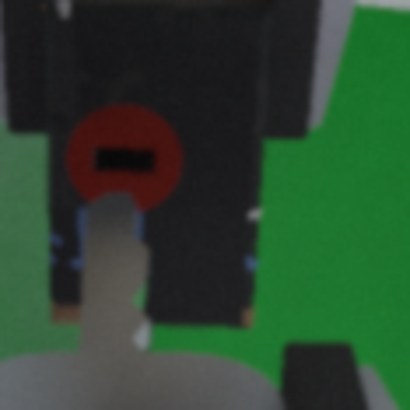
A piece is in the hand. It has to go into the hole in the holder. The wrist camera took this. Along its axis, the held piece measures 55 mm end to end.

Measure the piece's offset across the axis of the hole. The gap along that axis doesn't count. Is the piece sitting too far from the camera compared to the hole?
No

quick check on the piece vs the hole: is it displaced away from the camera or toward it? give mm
toward the camera, 1.6 mm
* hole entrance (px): (124, 160)
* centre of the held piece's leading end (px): (119, 203)
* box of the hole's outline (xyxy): [93, 147, 155, 172]
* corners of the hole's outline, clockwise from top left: (93, 147), (155, 148), (155, 172), (93, 171)
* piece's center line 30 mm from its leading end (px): (118, 365)
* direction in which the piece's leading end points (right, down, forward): [0.02, -0.56, 0.83]
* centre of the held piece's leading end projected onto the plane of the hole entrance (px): (126, 146)
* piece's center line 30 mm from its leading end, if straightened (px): (100, 357)
